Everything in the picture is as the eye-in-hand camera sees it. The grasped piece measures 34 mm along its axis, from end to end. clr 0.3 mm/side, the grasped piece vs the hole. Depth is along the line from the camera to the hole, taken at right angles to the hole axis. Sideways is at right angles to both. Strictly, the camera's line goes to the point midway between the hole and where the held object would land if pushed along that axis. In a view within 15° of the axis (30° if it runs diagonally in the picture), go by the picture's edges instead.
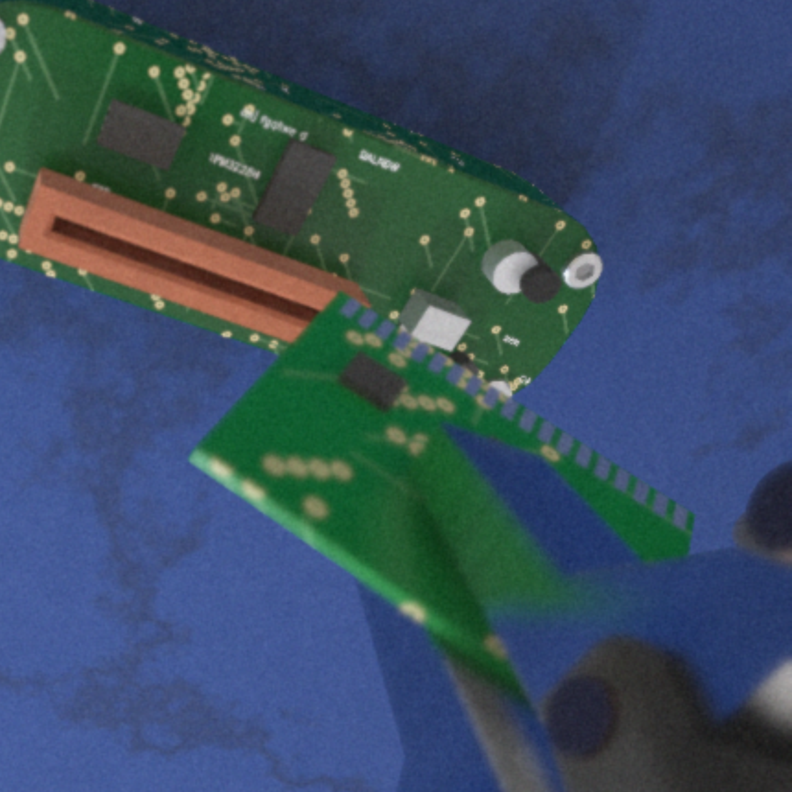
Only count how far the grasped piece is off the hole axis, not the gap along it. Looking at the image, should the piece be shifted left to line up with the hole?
Yes
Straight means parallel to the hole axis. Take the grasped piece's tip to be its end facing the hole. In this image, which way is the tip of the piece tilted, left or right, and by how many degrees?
Right, 26.9 degrees
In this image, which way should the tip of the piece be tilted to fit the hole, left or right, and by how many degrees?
Left, 26.9 degrees
